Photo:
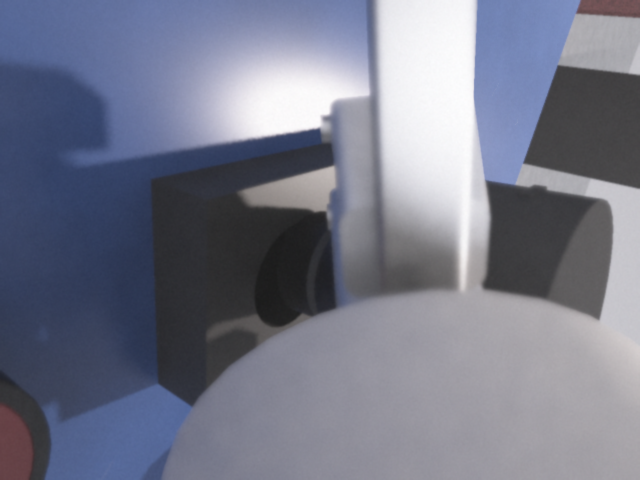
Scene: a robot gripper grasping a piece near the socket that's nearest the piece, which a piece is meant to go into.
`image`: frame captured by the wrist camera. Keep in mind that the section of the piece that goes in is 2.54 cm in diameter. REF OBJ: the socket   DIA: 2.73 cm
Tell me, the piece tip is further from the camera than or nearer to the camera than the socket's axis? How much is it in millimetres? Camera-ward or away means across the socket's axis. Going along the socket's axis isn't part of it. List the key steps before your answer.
Leading end at (310, 260), socket at (293, 275)
Gap along the axis ≈ 2.3 mm
Pushed straight in, it lands at (303, 257)
Its miss has a component of 2.6 px further from the camera
Scale that way ≈ 2.25 px/mm
Offset = 2.6 / 2.25 = 1.2 mm
Answer: Further, 1.2 mm
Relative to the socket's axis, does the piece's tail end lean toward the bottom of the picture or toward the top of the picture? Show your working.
Leading end at (310, 260)
10 mm back along its center line: (343, 270)
If it were straight, that would be at (343, 273)
The difference has a component of 2.7 px toward the top of the picture
At about 4.26 px/mm, that's 2.7 / 4.26 = 0.6 mm
Its tail end leans asin(0.6 / 10) = 3° that way, so its leading end points toward the bottom of the picture
Answer: Up
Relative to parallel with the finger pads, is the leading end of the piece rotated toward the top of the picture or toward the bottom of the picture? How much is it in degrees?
0°
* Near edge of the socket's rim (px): (261, 263)
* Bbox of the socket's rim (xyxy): [254, 222, 326, 327]
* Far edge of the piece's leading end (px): (335, 271)
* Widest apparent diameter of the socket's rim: 112 px
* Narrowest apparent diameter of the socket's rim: 62 px
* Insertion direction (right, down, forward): [-0.79, -0.29, 0.54]
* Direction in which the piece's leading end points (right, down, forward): [-0.78, -0.21, 0.59]
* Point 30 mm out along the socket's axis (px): (399, 320)
